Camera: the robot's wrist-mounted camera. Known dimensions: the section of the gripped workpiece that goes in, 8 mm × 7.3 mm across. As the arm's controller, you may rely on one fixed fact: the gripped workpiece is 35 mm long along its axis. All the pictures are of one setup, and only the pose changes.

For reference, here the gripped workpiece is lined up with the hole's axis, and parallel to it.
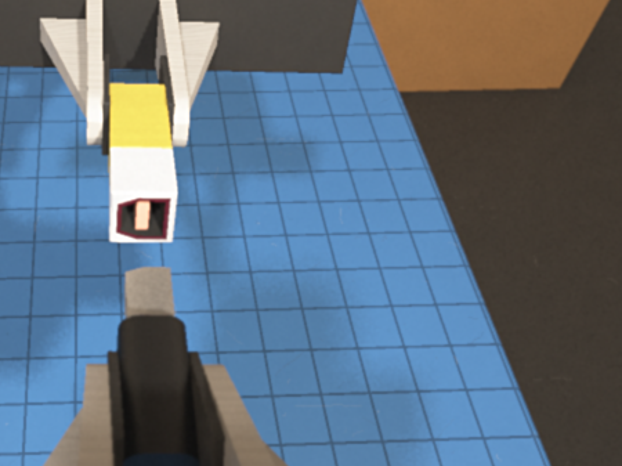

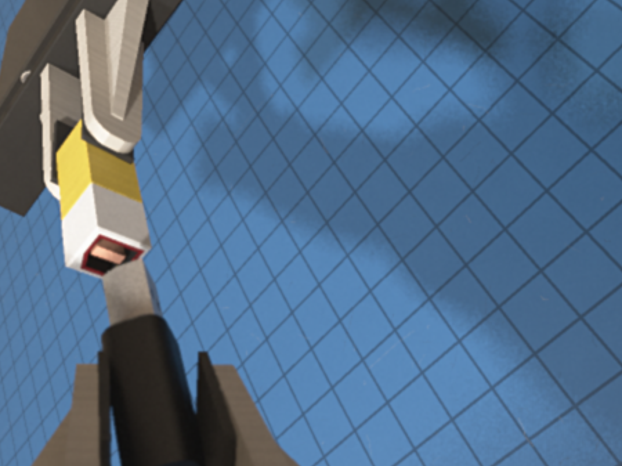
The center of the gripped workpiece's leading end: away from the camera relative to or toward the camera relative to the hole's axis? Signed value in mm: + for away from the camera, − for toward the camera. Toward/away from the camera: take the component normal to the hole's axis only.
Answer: -13.1

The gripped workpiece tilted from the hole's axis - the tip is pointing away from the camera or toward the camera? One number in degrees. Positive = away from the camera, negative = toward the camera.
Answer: -4.6

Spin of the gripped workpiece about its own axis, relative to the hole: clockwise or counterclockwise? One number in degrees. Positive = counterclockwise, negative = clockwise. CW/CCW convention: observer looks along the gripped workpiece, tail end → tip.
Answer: -38.3
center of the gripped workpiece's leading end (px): [128, 278]
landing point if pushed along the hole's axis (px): [116, 206]

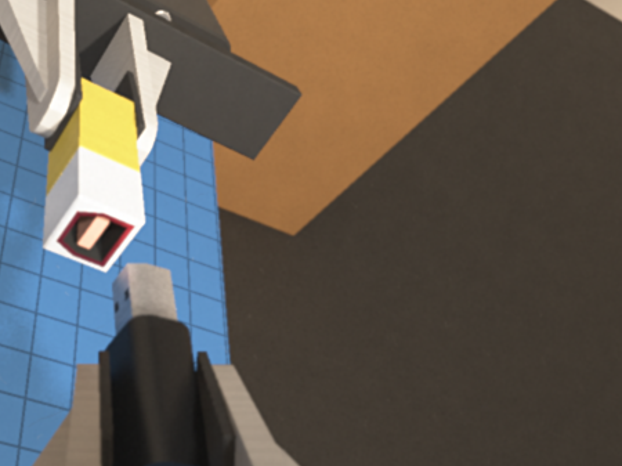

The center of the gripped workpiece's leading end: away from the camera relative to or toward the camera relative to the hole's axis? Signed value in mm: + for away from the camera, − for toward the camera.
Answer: +8.9

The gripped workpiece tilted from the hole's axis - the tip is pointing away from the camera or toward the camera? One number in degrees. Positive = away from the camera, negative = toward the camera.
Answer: -6.3

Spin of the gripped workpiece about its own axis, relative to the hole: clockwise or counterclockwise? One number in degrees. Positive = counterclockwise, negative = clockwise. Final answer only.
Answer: +3.0
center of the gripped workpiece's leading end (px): [138, 277]
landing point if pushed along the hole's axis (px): [138, 274]

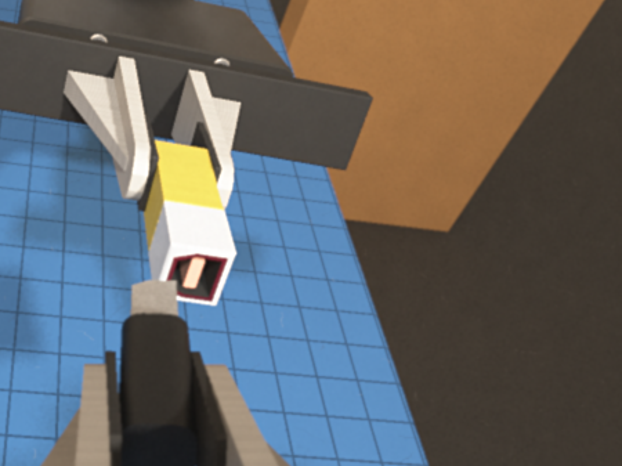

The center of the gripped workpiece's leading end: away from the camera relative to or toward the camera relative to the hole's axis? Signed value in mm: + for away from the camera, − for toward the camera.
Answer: -1.9

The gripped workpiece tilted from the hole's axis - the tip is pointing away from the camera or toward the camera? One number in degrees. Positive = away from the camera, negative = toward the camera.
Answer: +6.0

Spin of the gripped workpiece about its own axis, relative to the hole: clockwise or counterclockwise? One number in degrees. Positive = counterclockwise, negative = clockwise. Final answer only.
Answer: +11.0
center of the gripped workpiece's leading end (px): [152, 298]
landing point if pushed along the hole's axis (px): [150, 274]
